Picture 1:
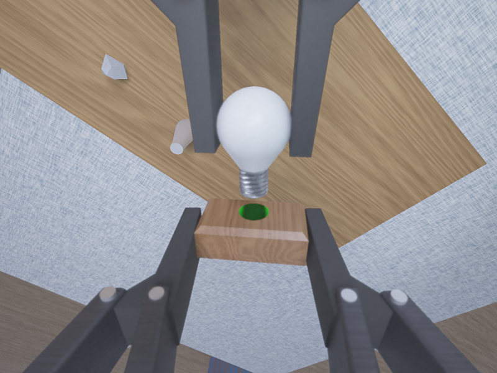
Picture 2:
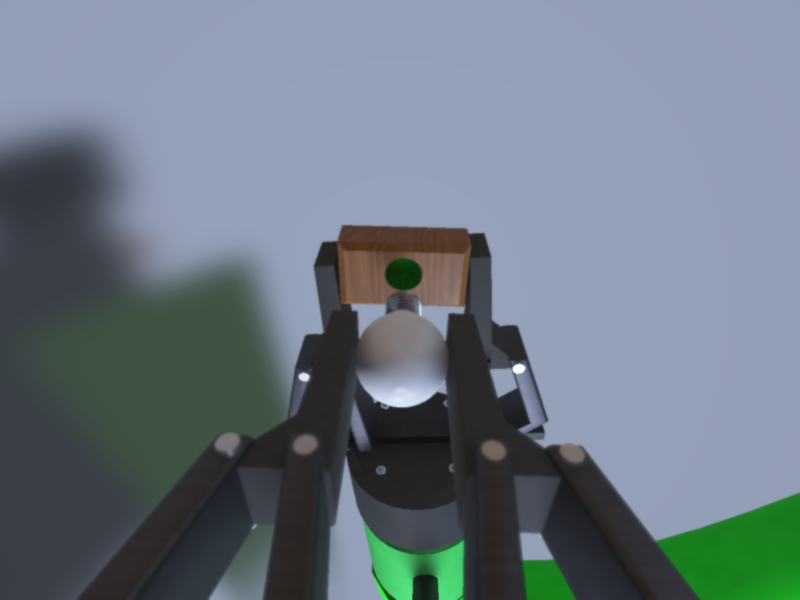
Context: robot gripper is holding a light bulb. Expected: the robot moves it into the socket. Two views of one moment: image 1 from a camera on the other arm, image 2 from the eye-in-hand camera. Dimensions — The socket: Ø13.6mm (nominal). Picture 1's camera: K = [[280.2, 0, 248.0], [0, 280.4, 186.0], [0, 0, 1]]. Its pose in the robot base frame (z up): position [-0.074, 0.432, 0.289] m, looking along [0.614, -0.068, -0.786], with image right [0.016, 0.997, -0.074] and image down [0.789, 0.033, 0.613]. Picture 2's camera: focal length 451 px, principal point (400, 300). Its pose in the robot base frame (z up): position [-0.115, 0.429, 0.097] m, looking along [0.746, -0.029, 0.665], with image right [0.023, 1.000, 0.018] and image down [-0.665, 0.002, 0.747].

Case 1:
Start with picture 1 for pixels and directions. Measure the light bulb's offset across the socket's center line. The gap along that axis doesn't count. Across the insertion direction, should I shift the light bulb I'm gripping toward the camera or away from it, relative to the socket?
I should shift it away from the camera.
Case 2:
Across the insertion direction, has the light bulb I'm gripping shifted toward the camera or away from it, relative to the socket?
It has shifted toward the camera.
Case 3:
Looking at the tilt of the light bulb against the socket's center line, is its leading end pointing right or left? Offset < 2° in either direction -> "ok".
ok
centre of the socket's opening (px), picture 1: (253, 211)
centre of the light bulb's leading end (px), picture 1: (253, 191)
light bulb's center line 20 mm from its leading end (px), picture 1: (254, 146)
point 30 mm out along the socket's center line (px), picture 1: (254, 148)
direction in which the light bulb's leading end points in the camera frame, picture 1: [0.00, 0.86, 0.50]
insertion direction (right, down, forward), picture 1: [0.00, 0.87, 0.50]
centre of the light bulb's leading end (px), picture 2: (403, 304)
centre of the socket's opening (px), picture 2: (403, 274)
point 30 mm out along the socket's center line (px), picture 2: (402, 325)
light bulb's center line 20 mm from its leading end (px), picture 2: (402, 341)
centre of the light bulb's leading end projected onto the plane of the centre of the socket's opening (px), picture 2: (403, 284)
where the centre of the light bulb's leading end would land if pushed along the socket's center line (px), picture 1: (253, 216)
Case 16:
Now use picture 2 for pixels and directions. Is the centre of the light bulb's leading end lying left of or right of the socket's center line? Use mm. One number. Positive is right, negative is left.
0.2
